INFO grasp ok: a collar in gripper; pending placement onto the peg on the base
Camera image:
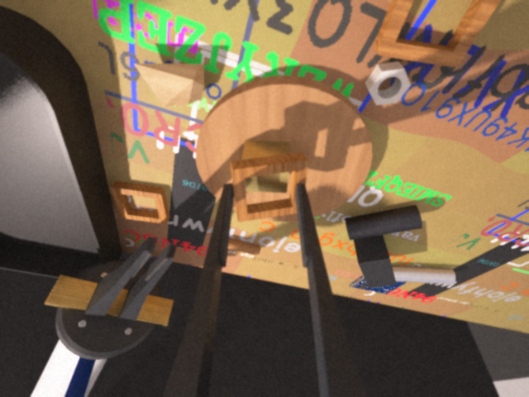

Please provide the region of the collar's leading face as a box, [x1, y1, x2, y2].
[229, 151, 304, 213]

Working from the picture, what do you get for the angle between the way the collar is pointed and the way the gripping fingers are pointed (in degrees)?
12°

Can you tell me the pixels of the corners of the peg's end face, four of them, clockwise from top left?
[241, 158], [289, 159], [286, 193], [244, 191]

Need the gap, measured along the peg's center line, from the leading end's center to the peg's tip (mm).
6.9 mm

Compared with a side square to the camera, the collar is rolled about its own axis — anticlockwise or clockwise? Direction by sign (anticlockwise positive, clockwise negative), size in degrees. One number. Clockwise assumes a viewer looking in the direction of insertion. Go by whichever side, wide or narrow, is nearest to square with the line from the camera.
-14

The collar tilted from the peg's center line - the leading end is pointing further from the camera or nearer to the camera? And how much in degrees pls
further, 4°

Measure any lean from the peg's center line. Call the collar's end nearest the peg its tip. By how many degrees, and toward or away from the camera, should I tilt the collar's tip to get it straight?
4 degrees, toward the camera.

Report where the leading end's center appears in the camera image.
[267, 184]

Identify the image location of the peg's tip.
[265, 176]

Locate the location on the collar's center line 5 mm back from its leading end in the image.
[269, 190]

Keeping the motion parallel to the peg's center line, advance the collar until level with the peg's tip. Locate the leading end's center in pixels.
[268, 175]

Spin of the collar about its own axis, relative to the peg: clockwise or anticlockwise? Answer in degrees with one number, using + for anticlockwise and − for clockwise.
0

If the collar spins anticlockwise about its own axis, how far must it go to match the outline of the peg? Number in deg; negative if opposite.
0

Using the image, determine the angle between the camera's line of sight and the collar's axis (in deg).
43°

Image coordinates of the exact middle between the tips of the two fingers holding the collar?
[264, 188]
